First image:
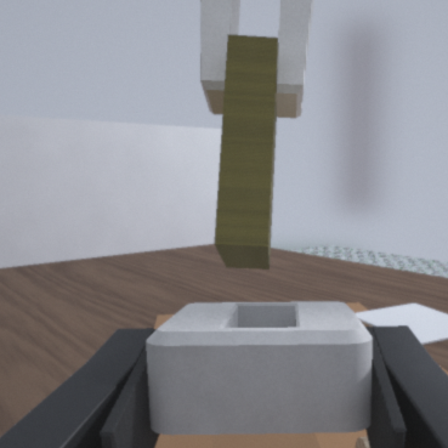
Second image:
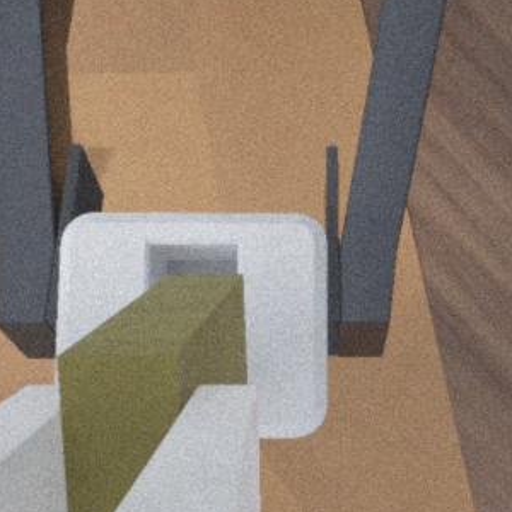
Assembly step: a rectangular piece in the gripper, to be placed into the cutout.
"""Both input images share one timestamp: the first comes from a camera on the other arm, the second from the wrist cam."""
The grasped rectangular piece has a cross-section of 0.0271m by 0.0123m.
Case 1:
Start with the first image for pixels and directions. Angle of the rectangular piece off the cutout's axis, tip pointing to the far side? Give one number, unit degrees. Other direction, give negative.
-17

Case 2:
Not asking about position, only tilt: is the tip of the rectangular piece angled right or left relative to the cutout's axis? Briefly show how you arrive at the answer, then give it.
Tip at (244, 258)
50 mm back along its center line: (254, 79)
If it were straight, that would be at (240, 52)
The difference has a component of 13.5 px right
At about 3.9 px/mm, that's 13.5 / 3.9 = 3.5 mm
Its tail end leans asin(3.5 / 50) = 4° that way, so its tip points left
So: left

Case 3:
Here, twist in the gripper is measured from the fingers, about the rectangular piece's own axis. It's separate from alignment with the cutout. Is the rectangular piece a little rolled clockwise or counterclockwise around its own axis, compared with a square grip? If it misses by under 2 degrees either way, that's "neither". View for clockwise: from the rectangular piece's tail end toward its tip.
neither

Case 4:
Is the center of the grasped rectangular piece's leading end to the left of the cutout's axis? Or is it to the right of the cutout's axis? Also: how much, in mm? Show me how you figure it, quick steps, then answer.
Tip at (244, 258), cutout at (263, 313)
Gap along the axis ≈ 13.5 mm
Pushed straight in, it lands at (246, 309)
Its miss has a component of 17.3 px left
Scale that way ≈ 3.93 px/mm
Offset = 17.3 / 3.93 = 4.4 mm
So: 4.4 mm left

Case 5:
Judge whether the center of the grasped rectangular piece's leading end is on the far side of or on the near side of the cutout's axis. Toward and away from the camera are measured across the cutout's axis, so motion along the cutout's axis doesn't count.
far side

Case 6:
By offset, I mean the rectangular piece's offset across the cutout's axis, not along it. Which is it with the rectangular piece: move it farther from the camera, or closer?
Move it closer to the camera, 6.1 mm.

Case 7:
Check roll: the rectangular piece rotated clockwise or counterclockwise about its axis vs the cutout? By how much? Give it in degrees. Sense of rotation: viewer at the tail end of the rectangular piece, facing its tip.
1 degree counterclockwise
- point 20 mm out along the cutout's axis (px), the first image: (262, 233)
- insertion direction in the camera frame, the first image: [0.01, 0.99, 0.14]
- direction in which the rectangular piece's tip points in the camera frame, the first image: [-0.04, 0.99, -0.15]
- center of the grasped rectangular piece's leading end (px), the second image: (209, 355)
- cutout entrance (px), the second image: (191, 327)
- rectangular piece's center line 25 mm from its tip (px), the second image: (178, 401)
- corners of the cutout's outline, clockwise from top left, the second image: (149, 243), (237, 243), (235, 414), (143, 414)
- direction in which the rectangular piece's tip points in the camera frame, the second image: [0.00, -0.14, 0.99]
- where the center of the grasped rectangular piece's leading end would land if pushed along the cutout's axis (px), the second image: (218, 359)
